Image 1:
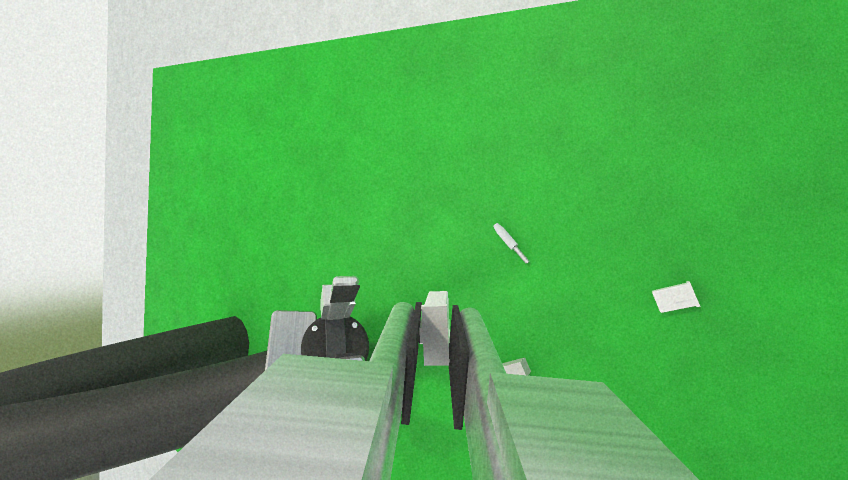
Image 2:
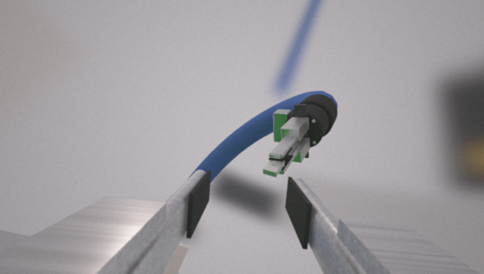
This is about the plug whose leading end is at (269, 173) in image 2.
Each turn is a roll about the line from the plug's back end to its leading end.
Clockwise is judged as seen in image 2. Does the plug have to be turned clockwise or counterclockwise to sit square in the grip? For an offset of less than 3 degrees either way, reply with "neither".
Counterclockwise
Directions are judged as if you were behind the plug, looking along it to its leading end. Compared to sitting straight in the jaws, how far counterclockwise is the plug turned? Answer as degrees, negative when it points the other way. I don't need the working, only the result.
7.5
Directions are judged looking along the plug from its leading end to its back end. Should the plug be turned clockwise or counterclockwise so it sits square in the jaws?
Counterclockwise
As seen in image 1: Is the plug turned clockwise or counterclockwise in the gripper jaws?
Counterclockwise
